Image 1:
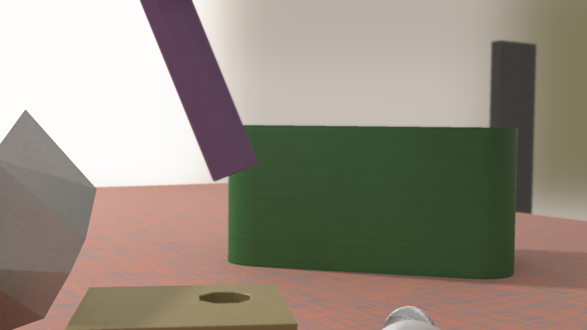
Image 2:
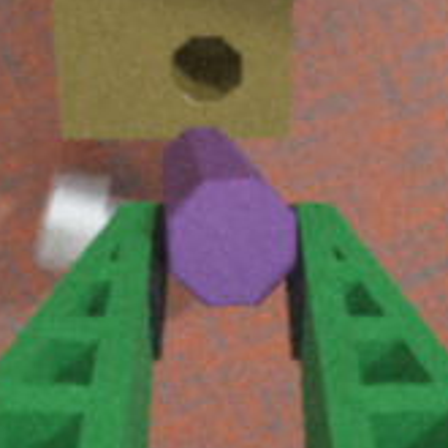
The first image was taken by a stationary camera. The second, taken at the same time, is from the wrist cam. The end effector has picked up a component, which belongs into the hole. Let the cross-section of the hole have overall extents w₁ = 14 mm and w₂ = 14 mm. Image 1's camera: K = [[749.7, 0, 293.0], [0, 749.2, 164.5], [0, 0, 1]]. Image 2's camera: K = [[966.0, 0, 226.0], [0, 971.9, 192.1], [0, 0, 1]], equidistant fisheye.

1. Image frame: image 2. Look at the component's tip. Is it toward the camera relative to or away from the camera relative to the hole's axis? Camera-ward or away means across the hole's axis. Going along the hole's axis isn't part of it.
Away

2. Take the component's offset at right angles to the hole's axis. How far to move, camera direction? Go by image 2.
2.7 mm toward the camera.

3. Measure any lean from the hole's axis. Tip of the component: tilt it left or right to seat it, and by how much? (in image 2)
Right by 3°

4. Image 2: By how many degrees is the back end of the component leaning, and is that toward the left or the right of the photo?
3°, toward the right.

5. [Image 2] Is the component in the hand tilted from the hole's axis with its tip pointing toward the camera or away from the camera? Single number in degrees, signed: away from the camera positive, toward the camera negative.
+22

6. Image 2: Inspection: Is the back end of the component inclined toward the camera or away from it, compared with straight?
The back end is inclined 22° toward the camera.

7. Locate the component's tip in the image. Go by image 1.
(235, 173)

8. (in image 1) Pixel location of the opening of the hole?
(225, 297)

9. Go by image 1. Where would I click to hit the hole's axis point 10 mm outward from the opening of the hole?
(225, 261)

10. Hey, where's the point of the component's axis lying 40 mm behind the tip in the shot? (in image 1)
(180, 37)

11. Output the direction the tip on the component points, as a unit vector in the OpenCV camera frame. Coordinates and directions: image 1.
[0.37, 0.93, 0.03]

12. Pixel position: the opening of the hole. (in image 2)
(206, 69)

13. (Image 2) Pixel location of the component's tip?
(202, 166)

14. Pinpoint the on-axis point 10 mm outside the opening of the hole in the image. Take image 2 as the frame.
(205, 90)

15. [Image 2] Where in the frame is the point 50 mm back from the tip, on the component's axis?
(221, 217)

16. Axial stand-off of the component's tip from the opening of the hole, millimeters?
34.5 mm

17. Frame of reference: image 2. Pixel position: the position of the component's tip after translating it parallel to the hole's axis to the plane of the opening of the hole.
(205, 81)

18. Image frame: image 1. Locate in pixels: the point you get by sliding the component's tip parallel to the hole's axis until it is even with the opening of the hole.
(234, 297)
